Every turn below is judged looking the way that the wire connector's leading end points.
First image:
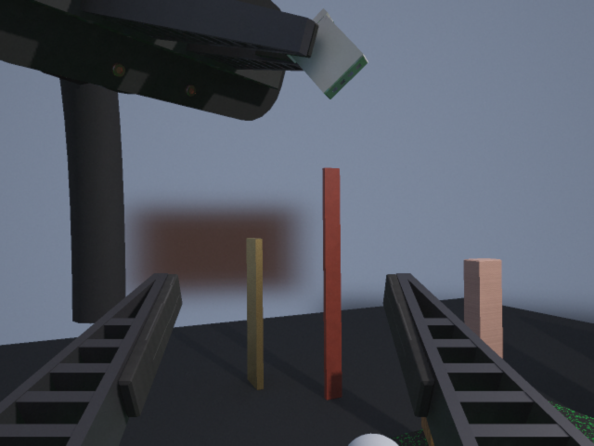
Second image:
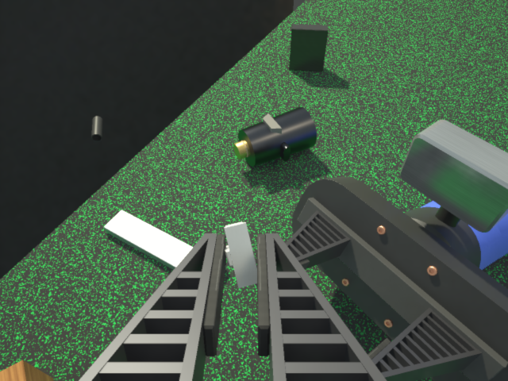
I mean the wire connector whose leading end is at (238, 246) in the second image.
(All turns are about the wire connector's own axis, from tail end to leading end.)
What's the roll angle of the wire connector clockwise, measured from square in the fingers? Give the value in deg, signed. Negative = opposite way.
-14
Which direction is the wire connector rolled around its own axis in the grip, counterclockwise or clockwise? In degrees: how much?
Counterclockwise, 14 degrees
